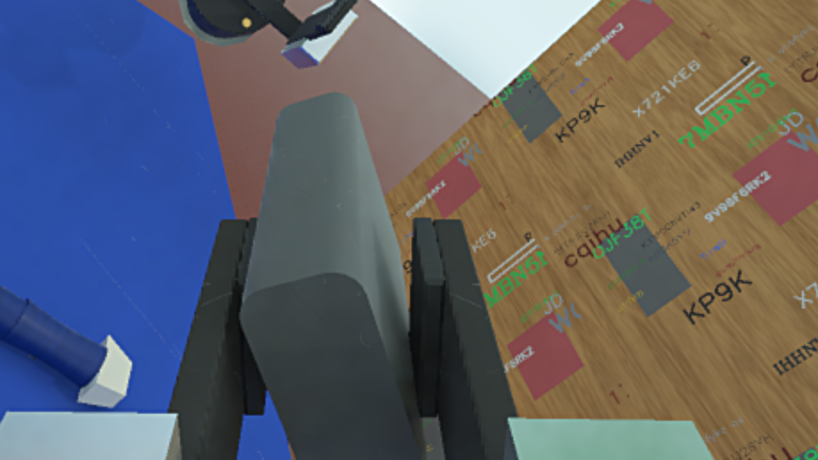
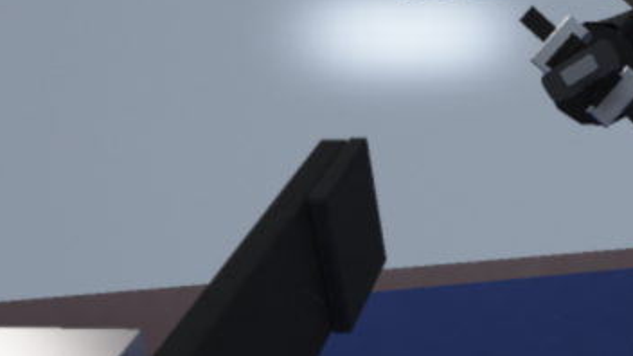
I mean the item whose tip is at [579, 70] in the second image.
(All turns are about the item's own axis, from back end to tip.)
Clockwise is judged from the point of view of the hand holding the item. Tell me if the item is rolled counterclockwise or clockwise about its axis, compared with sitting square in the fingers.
Counterclockwise
